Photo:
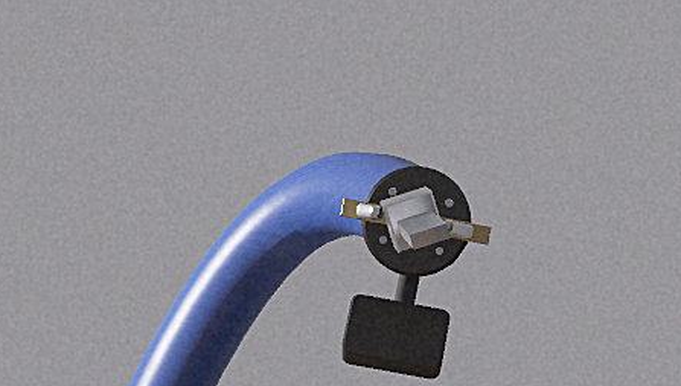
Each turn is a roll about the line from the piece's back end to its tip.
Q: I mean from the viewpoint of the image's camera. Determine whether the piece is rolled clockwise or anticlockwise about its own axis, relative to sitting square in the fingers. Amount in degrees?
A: 28 degrees anticlockwise

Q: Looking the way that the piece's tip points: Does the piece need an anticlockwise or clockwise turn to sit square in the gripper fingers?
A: Anticlockwise
